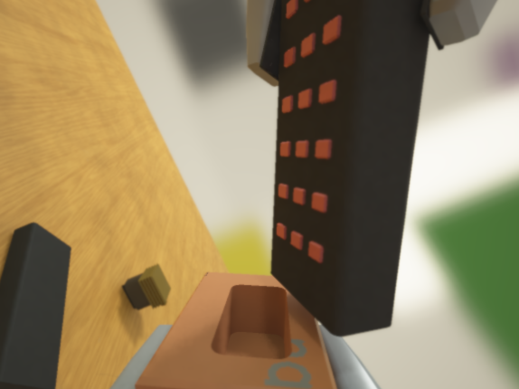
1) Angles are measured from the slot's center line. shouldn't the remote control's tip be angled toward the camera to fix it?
yes
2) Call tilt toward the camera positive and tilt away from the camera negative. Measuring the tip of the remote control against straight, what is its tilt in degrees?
-3°
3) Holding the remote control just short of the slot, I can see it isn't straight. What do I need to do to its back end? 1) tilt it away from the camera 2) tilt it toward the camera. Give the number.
1
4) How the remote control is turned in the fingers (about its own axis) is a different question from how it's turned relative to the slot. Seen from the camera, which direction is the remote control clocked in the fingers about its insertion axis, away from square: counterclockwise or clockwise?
clockwise
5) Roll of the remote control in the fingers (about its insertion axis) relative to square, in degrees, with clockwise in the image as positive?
24°
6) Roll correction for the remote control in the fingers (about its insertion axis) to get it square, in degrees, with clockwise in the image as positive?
-24°
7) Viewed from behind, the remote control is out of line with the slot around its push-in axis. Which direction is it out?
Counterclockwise
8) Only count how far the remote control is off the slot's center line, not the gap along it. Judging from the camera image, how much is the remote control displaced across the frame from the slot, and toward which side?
18.6 mm toward the right
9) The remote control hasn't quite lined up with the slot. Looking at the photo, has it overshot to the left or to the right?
It has overshot to the right.
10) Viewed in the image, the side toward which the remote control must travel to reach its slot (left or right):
Left
